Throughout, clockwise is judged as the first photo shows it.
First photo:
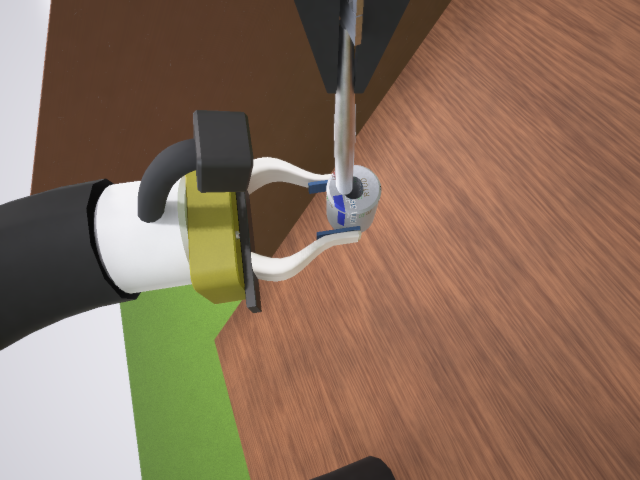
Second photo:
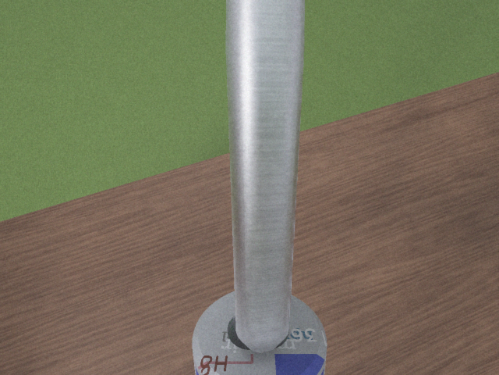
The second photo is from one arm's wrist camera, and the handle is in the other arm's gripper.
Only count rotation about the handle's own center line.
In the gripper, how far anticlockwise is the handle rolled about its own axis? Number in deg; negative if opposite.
20.7
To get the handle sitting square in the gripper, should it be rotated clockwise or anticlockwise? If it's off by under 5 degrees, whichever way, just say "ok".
clockwise
